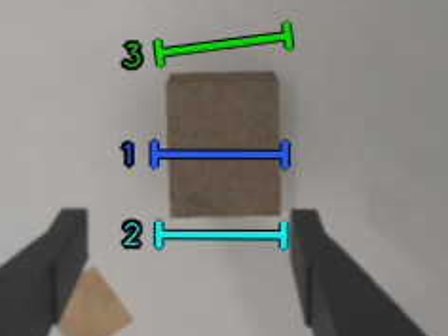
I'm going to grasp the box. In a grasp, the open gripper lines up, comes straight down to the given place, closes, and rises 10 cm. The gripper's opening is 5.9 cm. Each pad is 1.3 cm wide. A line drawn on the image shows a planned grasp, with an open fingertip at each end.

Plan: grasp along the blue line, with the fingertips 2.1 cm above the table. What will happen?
It's held firmly, and lifts cleanly.
